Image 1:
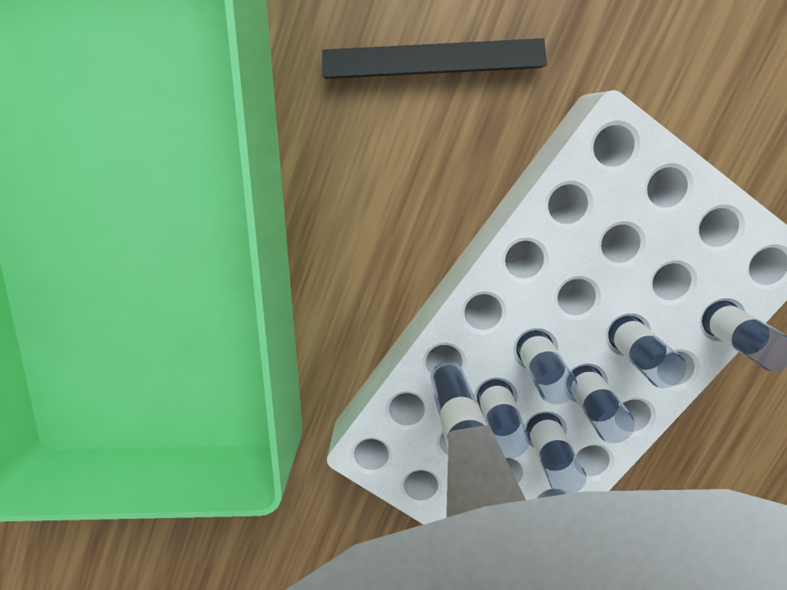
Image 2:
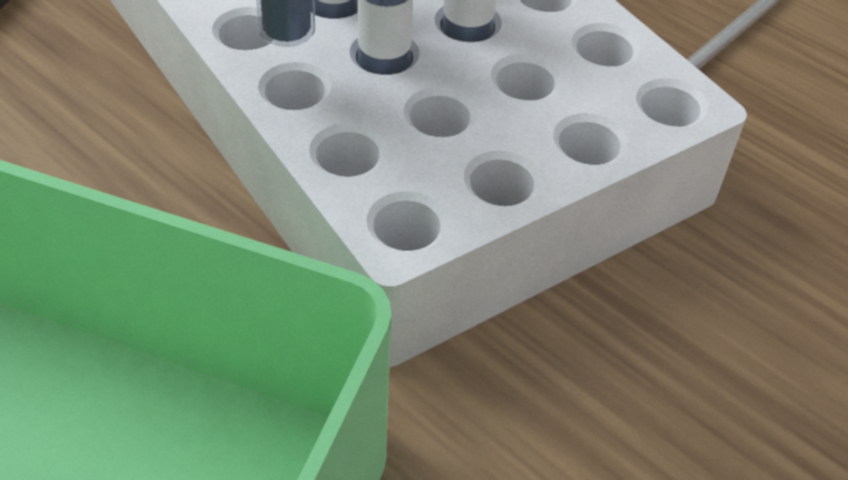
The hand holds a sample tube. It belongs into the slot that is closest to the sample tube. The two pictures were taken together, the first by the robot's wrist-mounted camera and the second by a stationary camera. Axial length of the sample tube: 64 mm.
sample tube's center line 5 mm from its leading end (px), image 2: [286, 13]
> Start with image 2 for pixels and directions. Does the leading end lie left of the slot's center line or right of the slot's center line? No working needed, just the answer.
left
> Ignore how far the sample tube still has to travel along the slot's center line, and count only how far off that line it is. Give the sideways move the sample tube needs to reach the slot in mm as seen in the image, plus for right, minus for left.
+1 mm
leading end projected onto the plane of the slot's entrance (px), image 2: [290, 84]
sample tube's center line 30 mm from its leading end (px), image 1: [459, 413]
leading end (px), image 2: [287, 31]
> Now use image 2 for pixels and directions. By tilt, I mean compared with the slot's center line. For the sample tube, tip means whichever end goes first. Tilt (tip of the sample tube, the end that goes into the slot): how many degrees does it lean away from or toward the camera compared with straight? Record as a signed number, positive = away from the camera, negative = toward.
-3°
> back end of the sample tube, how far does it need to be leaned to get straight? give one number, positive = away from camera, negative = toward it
-3°
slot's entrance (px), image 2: [294, 85]
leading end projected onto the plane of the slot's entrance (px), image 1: [444, 360]
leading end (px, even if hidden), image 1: [447, 377]
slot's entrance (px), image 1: [444, 363]
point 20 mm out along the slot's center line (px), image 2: [290, 20]
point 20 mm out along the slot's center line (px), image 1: [448, 384]
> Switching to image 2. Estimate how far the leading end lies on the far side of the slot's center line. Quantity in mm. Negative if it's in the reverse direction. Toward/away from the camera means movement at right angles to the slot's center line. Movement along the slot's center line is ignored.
0
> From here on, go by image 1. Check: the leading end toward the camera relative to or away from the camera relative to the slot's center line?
toward
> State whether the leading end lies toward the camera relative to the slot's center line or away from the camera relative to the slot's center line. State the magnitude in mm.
toward, 1 mm
